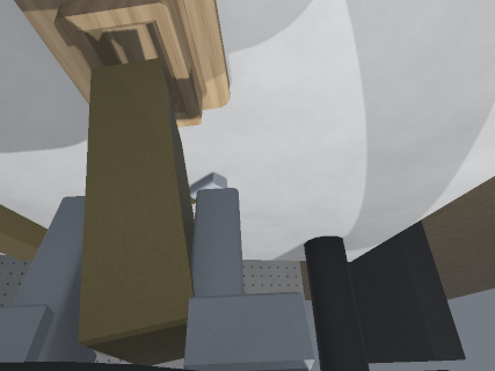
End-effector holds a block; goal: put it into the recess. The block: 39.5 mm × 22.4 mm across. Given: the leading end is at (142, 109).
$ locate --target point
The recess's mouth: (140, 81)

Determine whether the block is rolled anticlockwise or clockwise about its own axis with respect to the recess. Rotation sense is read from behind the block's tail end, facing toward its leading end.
clockwise
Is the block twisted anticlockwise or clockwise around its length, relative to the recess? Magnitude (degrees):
4.8° clockwise
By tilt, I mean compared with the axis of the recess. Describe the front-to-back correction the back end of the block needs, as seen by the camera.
Leaning away from the camera
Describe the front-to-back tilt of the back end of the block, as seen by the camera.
Leaning toward the camera
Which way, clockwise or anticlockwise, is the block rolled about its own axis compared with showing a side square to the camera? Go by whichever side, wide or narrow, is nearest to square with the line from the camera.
anticlockwise
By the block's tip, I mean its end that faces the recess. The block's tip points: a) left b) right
a
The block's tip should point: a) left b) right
b
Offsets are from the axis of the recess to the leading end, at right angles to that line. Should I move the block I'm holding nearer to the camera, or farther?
I should move it nearer.
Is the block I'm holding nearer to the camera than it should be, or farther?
It's farther than it should be.
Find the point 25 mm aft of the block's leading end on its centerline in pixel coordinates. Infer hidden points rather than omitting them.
(147, 158)
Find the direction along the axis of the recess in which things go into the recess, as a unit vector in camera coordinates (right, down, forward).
[-0.04, -0.90, 0.43]
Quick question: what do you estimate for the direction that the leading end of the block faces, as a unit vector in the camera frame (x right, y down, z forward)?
[-0.20, -0.83, 0.52]
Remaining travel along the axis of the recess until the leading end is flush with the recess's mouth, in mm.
10.1 mm
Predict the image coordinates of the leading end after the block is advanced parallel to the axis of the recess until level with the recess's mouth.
(145, 90)
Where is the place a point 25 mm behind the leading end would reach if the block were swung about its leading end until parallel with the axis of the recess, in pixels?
(136, 164)
